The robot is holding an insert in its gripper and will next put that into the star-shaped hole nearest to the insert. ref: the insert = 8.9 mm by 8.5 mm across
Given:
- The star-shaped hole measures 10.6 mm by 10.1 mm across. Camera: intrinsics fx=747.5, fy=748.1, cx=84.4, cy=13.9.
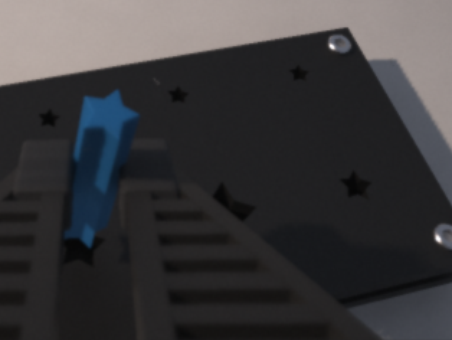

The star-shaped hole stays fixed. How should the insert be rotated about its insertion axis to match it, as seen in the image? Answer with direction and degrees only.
counterclockwise 14.2 degrees
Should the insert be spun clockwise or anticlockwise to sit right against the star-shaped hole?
anticlockwise
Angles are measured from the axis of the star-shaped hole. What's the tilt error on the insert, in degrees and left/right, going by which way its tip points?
2.4° left
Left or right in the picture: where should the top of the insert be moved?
Left
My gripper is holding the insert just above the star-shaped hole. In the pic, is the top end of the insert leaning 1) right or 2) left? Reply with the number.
1
